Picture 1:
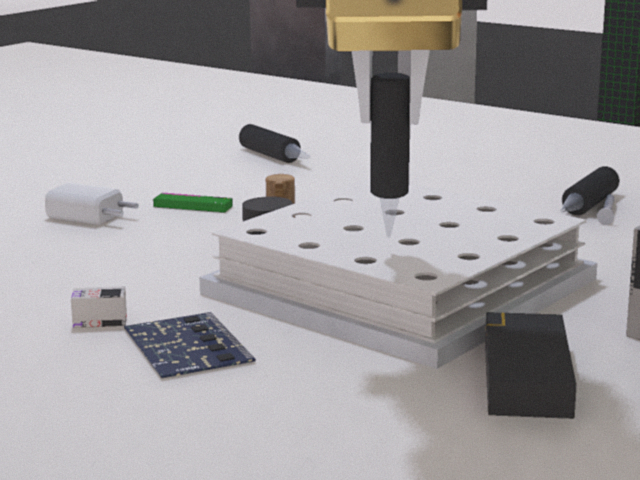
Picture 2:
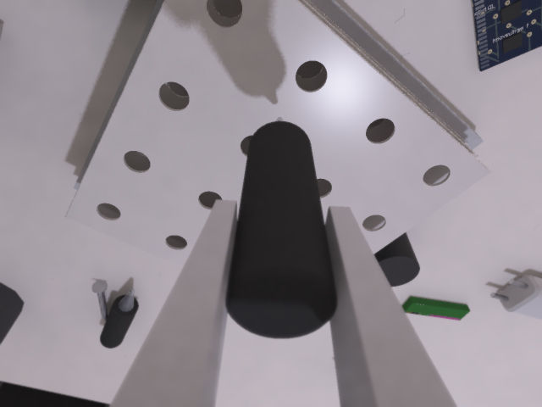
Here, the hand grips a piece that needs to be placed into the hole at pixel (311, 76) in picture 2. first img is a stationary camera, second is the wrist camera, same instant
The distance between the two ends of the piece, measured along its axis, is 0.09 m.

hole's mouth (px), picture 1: (365, 260)
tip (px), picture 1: (388, 236)
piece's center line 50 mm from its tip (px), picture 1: (390, 149)
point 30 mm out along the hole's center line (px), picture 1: (365, 207)
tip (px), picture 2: (279, 119)
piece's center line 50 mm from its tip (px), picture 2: (280, 189)
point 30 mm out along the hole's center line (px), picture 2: (318, 110)
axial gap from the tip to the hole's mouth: 9 mm
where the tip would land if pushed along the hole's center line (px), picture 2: (279, 109)
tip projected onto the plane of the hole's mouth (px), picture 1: (388, 252)
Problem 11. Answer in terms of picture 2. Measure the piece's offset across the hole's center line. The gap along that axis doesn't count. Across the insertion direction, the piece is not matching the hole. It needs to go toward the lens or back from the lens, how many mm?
Toward the lens, 12 mm.
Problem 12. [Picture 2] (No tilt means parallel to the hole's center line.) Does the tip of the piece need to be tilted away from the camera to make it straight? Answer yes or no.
no
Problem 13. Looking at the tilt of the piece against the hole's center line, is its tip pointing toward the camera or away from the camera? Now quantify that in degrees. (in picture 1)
away, 4 deg
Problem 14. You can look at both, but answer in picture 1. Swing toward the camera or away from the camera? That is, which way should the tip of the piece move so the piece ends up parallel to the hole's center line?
toward
